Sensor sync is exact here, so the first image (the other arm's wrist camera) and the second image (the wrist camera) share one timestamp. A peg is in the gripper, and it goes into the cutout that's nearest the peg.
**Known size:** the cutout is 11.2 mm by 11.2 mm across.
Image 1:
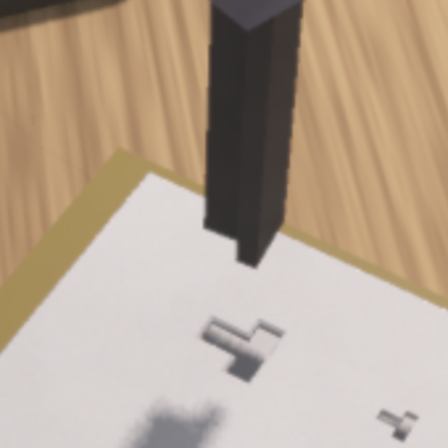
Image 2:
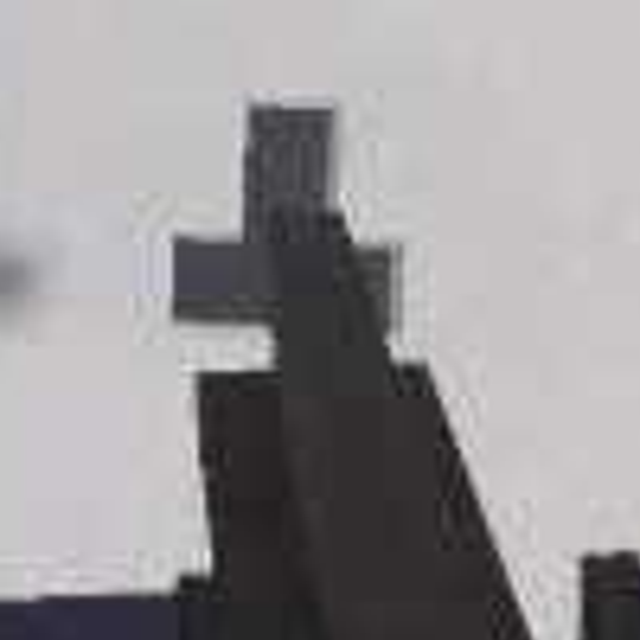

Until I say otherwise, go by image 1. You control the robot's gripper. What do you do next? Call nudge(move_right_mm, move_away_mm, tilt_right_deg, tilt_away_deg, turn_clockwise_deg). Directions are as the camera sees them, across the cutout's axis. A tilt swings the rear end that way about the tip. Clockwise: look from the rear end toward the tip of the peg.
nudge(0.4, 0.2, 0, 0, 5)
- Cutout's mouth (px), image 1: (235, 342)
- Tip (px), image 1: (239, 233)
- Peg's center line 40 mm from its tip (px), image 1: (249, 40)
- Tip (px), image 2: (308, 327)
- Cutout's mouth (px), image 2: (285, 219)
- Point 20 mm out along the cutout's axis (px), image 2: (306, 298)
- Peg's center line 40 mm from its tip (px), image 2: (371, 566)
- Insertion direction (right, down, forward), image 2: [-0.01, 0.01, 1.00]
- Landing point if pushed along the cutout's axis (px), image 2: (279, 213)
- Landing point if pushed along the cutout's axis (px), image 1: (233, 342)

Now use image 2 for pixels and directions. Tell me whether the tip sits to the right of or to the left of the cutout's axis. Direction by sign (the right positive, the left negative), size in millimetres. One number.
-0.3
